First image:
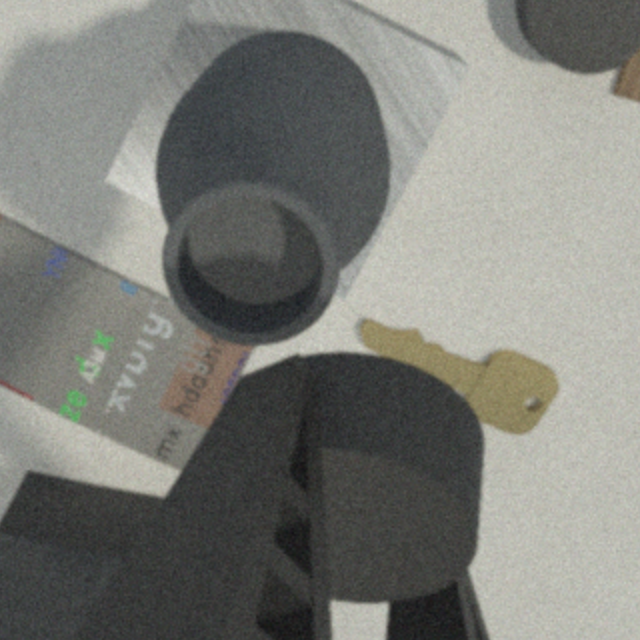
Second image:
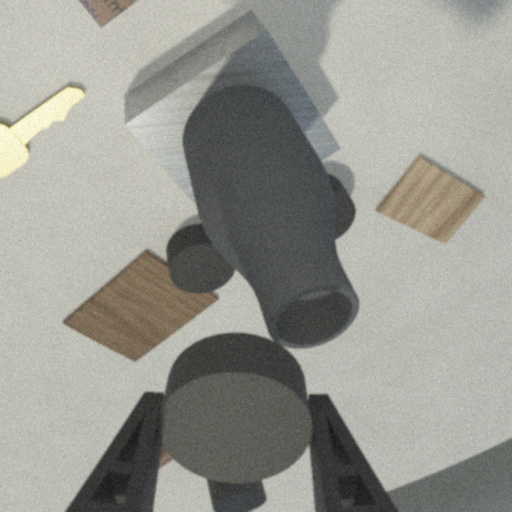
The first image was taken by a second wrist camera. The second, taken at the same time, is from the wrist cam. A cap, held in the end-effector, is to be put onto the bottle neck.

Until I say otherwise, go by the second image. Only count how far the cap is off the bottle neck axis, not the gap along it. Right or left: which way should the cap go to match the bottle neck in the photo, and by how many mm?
Right, 19.6 mm
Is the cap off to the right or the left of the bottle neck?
It's off to the left.
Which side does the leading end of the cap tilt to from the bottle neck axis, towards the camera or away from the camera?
Away
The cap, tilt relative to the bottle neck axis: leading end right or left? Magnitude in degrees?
Right, 7 deg
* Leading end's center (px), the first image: (359, 436)
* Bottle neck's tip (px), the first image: (249, 266)
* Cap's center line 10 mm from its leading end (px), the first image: (345, 508)
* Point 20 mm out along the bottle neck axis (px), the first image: (233, 334)
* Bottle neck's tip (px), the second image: (314, 318)
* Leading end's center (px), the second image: (236, 388)
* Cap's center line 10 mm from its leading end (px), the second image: (235, 420)
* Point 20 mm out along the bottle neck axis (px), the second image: (345, 392)
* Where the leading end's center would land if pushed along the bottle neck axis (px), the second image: (224, 341)
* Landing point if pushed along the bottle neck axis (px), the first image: (357, 386)
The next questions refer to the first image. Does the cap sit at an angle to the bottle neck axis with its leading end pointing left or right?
Right
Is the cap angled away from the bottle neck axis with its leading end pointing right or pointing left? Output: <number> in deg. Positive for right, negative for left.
8
